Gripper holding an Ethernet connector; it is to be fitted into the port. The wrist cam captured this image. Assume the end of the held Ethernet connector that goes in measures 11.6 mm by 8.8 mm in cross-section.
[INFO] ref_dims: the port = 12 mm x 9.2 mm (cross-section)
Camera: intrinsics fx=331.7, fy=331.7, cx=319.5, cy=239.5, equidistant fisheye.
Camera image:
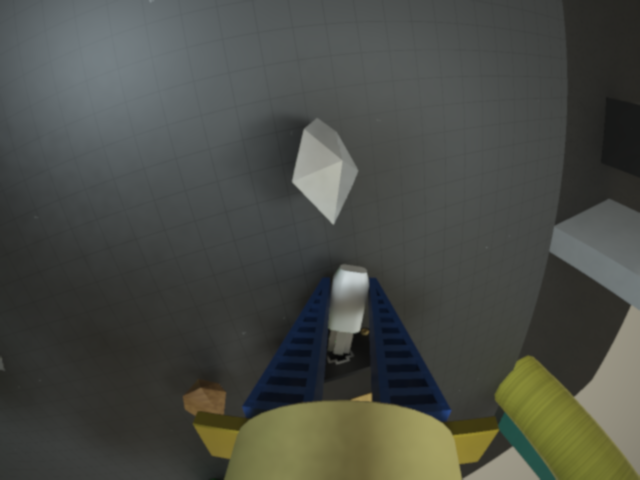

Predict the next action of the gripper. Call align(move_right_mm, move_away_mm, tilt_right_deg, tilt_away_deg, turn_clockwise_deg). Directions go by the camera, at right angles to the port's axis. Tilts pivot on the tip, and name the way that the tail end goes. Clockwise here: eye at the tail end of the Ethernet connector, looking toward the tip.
align(0.2, -2.3, -9, -12, -23)
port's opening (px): [338, 353]
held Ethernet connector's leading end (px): [338, 348]
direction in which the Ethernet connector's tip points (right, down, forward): [-0.14, 0.96, 0.25]
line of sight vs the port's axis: 44°
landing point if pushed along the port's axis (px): [338, 351]
